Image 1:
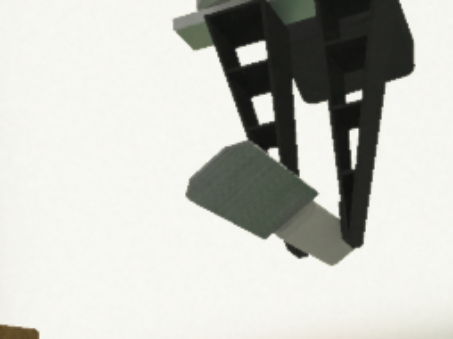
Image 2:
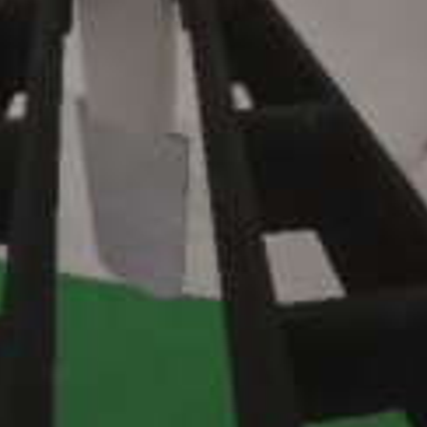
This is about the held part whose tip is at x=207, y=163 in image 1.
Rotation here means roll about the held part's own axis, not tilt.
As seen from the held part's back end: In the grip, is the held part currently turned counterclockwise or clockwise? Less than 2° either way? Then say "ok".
clockwise
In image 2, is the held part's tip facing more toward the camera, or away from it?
away
